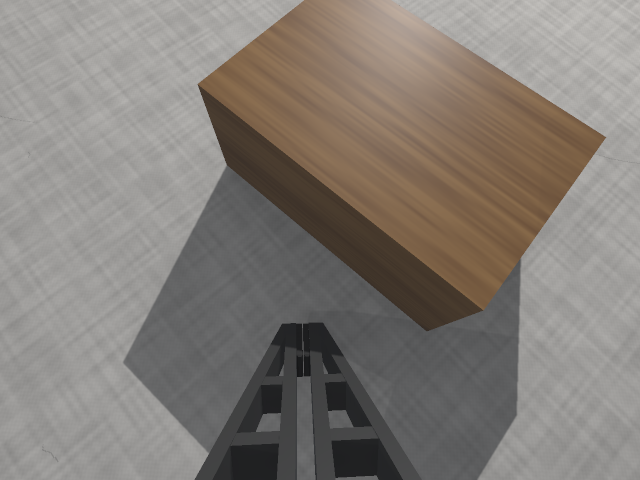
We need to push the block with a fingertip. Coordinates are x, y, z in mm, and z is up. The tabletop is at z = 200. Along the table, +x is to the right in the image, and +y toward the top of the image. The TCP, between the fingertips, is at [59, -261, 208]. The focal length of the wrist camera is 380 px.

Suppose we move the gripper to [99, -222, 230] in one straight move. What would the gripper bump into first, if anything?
The block
